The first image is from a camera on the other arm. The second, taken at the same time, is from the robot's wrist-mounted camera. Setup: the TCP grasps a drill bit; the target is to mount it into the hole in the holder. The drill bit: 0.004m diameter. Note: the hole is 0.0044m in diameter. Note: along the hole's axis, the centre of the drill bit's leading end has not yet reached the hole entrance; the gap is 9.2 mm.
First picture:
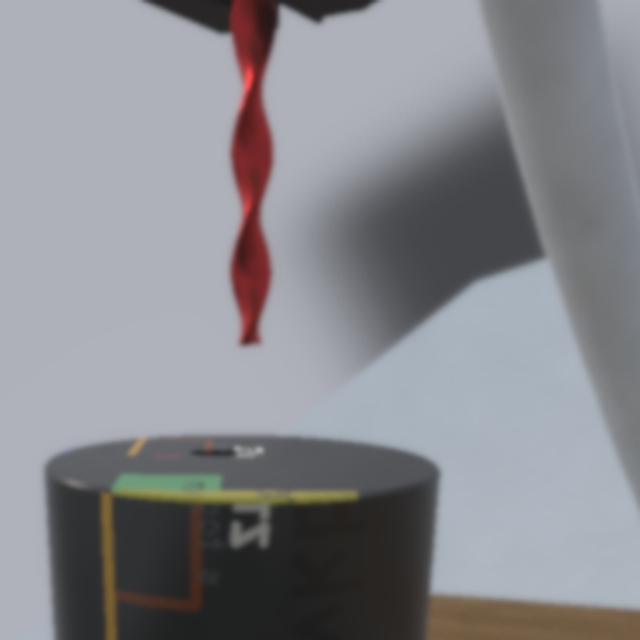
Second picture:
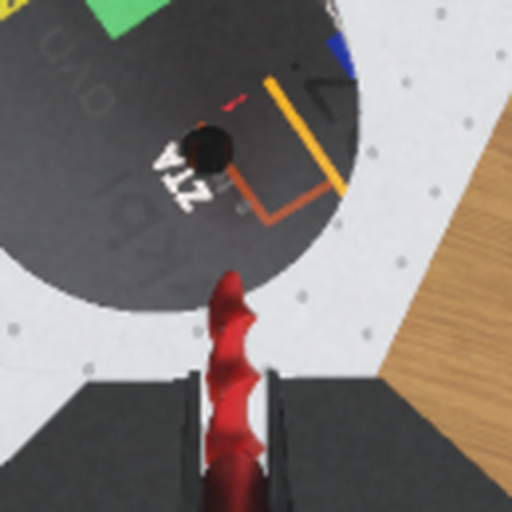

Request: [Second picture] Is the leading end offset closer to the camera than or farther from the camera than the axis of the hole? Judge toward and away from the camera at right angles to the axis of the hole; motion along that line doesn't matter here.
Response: farther
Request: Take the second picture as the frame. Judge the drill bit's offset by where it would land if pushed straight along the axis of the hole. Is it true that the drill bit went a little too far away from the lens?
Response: Yes
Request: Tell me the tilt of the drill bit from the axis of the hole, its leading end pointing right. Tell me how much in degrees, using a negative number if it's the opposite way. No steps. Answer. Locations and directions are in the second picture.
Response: 0
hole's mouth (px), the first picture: (214, 452)
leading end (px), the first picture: (250, 344)
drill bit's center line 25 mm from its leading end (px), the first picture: (253, 48)
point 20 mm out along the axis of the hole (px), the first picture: (215, 215)
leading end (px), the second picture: (232, 293)
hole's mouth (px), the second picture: (207, 151)
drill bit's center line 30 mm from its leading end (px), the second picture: (235, 488)
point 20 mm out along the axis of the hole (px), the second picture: (205, 243)
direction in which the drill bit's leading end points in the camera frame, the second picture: [0.02, -0.41, 0.91]
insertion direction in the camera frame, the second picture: [0.02, -0.42, 0.91]
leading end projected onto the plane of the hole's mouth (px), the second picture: (231, 248)
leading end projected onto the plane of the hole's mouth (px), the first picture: (248, 440)
